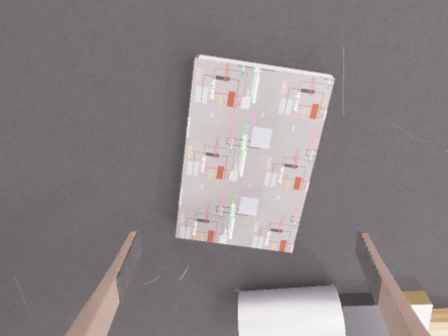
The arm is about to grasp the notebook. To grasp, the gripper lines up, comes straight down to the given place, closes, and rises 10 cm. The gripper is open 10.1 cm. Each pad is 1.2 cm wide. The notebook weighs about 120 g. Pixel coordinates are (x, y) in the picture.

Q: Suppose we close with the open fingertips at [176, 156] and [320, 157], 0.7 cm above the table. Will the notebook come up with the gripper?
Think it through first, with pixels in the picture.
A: Way in: clear.
The fingers overlap it by 0.5 cm from their tips.
Width at the pads: 9.1 cm
Once gripped, the pads press on it about 10° from head-on.
Weight: about 120 g
Center of mass: [248, 160], 0.5 cm horizontally from the middle of where it's gripped
The pads can hold that.
Answer: Yes.
